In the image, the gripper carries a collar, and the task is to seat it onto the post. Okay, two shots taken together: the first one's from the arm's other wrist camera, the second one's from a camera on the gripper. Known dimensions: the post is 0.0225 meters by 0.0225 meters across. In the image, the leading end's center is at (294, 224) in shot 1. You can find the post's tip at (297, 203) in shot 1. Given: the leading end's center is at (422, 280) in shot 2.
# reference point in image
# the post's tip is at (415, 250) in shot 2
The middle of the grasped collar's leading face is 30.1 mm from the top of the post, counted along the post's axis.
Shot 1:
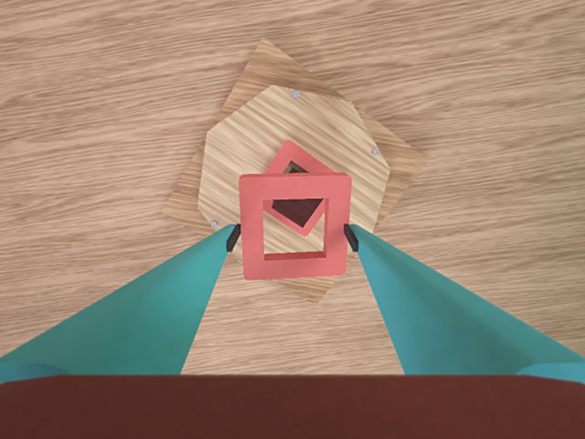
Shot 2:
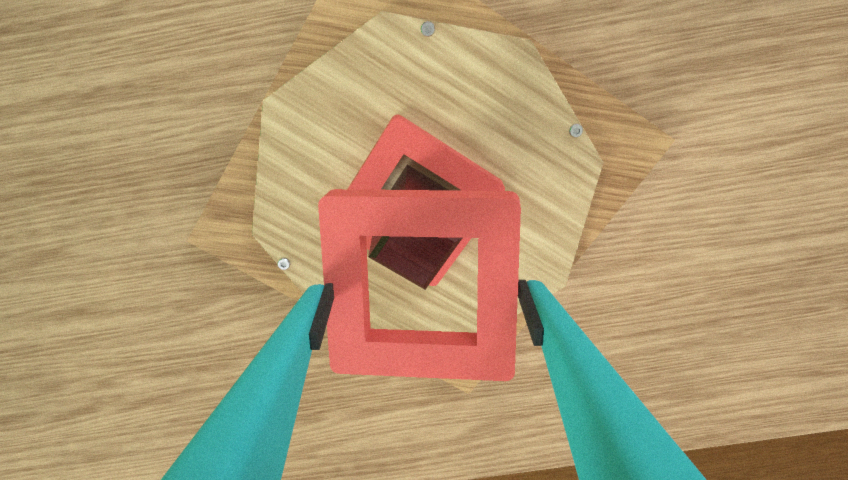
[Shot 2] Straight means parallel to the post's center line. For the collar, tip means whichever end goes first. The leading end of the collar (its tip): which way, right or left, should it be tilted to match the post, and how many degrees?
Left, 6.7°
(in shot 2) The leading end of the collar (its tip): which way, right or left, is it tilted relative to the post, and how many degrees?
Right, 6.7°
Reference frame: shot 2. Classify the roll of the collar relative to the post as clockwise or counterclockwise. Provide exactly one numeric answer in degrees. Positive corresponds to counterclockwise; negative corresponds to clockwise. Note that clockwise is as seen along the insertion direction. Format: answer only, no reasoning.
34.0
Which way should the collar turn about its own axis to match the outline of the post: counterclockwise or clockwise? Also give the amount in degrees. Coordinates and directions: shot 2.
34.0 degrees clockwise
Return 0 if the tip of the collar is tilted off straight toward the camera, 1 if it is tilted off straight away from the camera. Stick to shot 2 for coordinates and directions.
1
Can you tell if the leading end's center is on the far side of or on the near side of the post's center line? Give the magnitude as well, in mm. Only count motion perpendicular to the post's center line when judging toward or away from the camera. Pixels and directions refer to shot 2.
4 mm to the near side
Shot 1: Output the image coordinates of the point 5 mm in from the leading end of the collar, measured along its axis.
(295, 227)
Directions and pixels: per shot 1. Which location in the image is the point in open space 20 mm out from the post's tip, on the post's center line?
(298, 212)
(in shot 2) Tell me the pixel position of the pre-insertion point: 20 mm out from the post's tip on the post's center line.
(414, 276)
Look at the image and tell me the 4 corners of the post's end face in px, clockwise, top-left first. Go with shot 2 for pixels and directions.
(406, 212), (454, 242), (423, 285), (375, 257)
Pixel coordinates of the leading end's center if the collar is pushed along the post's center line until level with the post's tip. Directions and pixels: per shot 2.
(422, 239)
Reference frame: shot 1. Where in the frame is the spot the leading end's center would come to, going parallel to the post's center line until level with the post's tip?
(293, 209)
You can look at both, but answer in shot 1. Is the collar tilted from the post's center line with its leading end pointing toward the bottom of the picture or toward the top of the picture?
Up
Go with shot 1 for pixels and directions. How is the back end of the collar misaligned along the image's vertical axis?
Tilted down
